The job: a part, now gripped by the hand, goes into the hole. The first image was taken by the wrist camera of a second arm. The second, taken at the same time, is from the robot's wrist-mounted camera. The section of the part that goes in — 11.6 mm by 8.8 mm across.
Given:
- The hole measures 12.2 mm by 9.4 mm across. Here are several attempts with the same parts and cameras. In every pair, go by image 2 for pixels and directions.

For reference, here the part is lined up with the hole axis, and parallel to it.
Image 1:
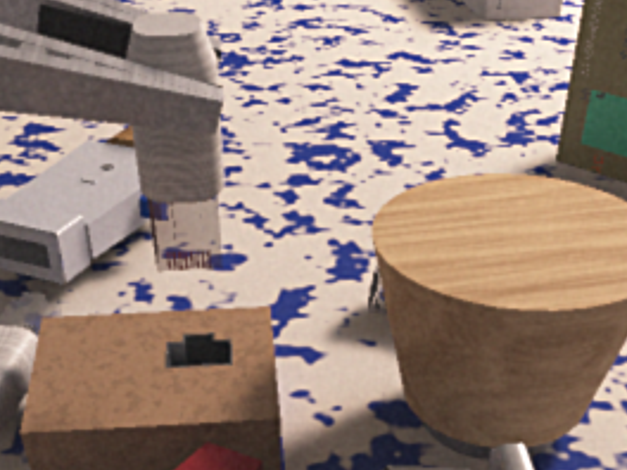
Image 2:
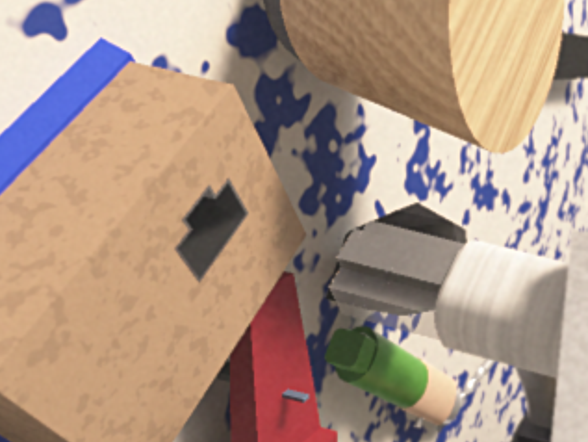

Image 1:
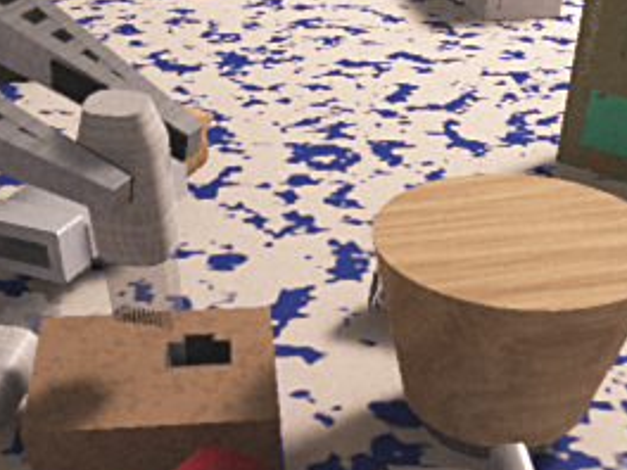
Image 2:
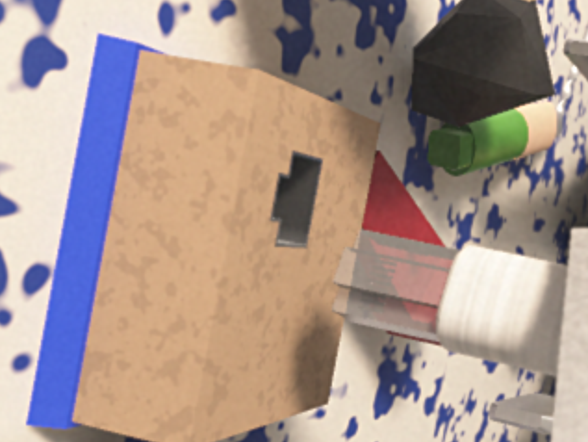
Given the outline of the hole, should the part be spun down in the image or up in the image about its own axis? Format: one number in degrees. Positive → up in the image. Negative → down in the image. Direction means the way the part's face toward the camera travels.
-17
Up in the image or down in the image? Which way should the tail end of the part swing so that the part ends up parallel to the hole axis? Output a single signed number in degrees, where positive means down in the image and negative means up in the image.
-1
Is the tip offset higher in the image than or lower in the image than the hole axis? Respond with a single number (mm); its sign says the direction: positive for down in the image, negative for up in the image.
9
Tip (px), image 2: (354, 275)
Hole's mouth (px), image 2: (299, 201)

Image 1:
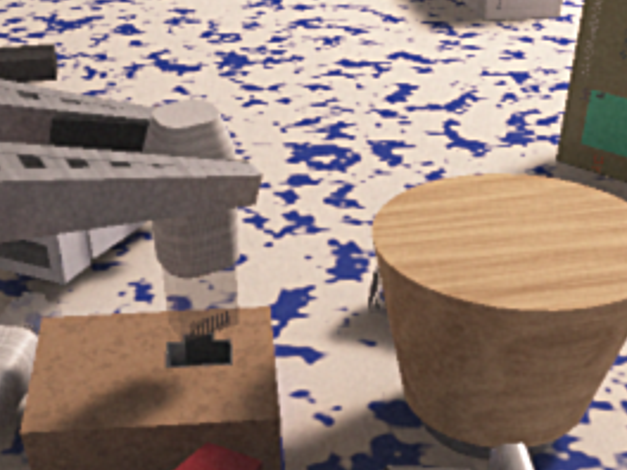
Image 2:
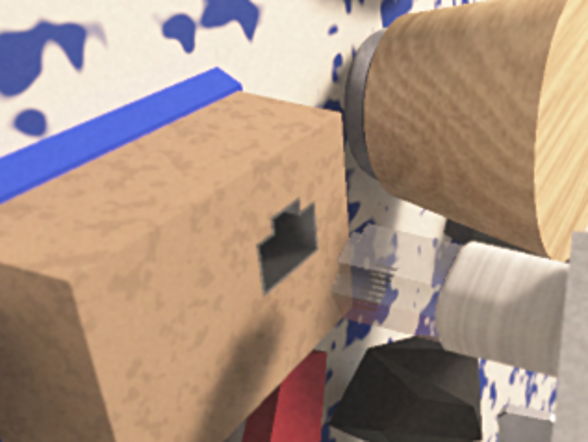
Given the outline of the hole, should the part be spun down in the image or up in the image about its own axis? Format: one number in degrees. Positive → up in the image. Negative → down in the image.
23
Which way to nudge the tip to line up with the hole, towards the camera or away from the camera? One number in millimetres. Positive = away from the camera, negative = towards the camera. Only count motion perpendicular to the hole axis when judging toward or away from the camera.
-3
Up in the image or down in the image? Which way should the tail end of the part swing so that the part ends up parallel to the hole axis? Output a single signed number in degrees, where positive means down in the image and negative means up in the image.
0
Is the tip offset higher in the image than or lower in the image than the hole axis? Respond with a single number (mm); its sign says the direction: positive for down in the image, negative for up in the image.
1
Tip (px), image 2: (354, 270)
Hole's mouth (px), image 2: (289, 247)

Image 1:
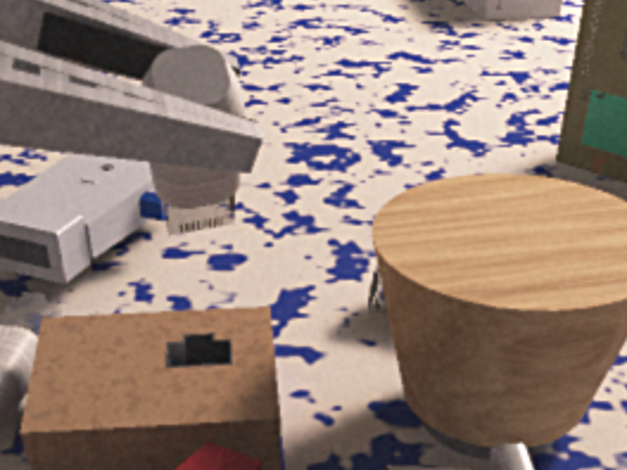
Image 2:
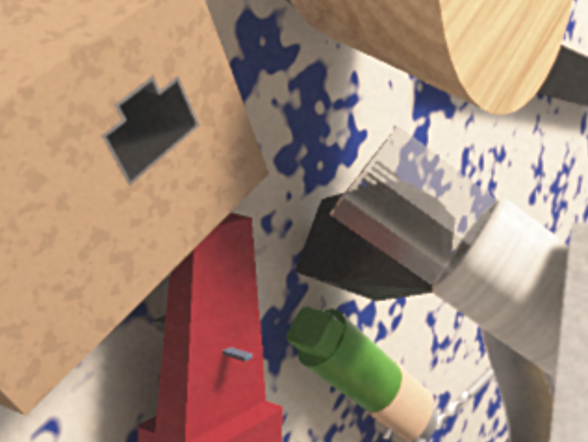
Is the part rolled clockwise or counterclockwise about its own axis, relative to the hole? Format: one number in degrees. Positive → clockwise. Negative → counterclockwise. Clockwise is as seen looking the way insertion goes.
-10
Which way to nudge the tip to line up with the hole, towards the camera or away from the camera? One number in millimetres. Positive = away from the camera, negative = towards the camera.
1
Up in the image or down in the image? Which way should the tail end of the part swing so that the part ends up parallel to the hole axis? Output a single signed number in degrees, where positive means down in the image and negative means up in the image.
-19
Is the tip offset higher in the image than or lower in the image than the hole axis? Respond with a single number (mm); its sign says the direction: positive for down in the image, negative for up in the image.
-3
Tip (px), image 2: (363, 169)
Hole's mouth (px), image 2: (153, 130)

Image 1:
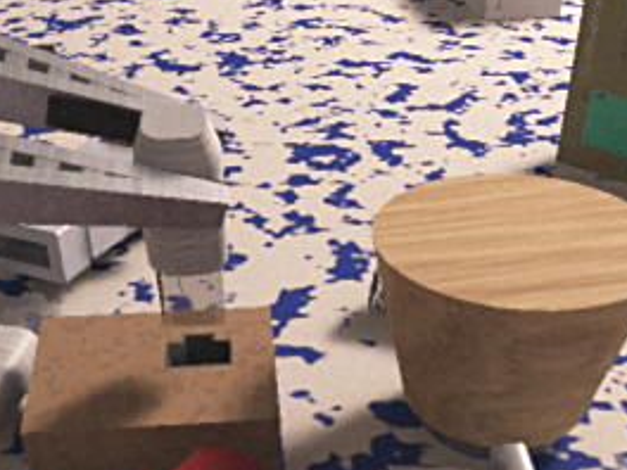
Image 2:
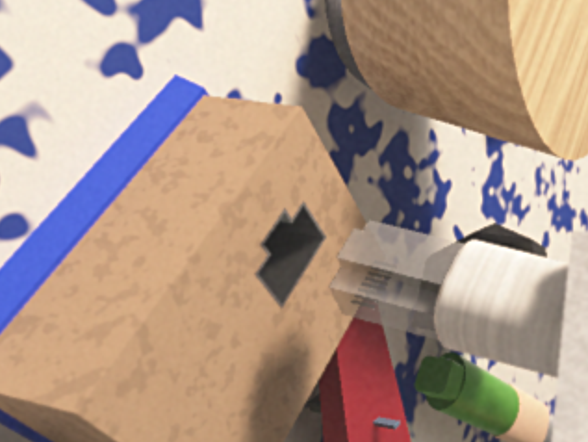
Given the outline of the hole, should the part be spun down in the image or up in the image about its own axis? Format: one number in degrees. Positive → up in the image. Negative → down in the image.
0
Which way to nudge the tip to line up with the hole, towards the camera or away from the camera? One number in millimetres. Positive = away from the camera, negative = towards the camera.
0
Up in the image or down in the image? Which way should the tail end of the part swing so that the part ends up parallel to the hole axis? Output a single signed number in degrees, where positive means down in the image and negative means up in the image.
-4
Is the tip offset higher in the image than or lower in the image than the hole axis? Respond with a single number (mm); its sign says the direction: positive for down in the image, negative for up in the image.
0
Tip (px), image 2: (354, 266)
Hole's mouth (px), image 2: (292, 254)

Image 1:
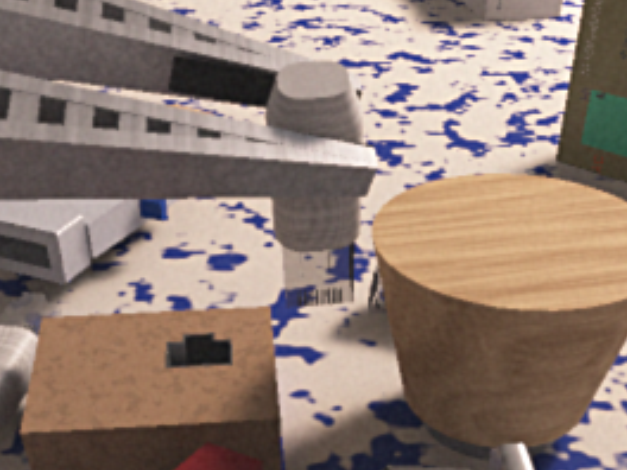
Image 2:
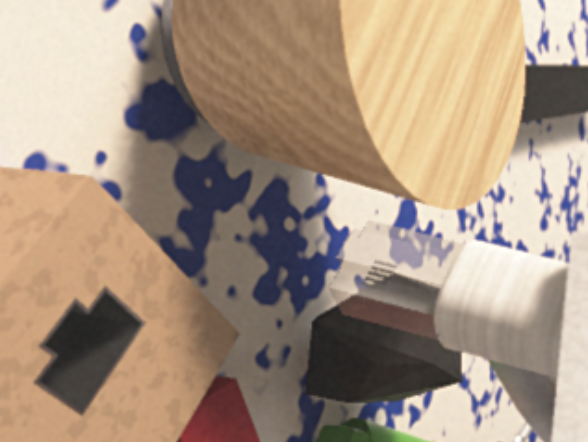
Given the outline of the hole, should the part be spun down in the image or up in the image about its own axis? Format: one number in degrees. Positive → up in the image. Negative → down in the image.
0
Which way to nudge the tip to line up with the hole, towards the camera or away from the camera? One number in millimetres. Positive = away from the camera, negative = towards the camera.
-19
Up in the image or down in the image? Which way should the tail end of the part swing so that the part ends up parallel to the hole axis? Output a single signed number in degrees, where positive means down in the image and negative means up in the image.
-7
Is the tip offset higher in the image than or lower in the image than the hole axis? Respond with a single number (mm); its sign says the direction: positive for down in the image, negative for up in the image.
-15
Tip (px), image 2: (354, 266)
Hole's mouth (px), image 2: (93, 350)
